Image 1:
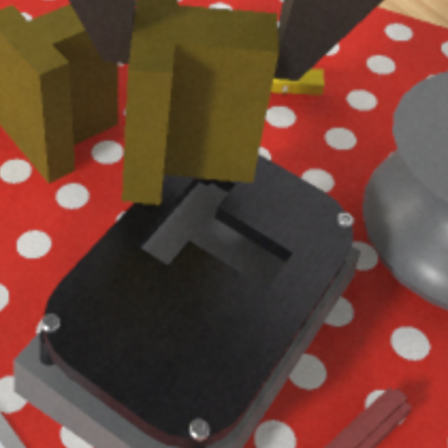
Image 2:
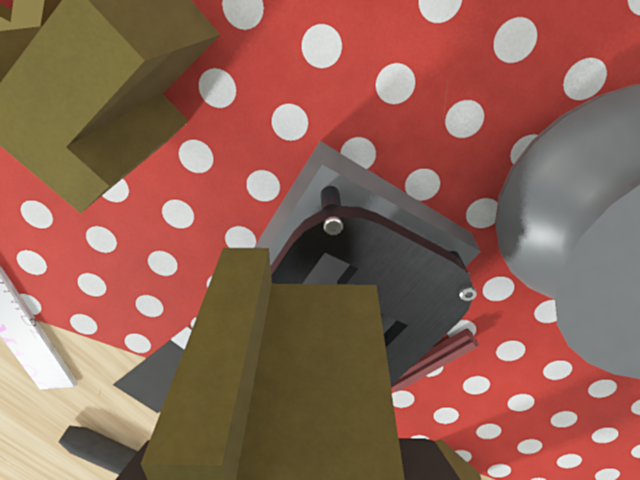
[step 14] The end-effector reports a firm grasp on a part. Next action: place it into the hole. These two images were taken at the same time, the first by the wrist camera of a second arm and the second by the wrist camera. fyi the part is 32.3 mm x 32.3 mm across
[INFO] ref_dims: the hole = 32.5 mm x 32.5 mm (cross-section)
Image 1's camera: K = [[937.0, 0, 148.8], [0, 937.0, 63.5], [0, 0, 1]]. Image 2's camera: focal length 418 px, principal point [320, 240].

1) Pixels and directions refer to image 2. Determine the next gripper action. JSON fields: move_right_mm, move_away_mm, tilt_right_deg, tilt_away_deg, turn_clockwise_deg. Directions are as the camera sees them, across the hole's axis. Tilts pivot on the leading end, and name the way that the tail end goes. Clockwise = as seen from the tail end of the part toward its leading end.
{"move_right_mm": 10.2, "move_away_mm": 15.8, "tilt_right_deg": 3, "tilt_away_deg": 1, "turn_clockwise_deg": 31}
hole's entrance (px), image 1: [224, 236]
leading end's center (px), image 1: [190, 157]
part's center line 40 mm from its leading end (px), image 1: [204, 42]
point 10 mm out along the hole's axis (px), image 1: [231, 212]
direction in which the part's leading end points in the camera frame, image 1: [-0.05, 0.72, 0.69]
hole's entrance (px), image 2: [345, 319]
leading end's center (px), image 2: [302, 306]
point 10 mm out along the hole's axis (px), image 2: [348, 348]
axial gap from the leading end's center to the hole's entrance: 11 mm
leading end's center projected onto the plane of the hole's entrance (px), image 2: [303, 276]
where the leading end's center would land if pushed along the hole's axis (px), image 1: [184, 183]
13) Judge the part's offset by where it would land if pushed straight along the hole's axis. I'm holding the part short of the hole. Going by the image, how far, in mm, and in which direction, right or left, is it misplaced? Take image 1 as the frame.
13 mm, left
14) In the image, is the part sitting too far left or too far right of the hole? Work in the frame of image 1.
Left
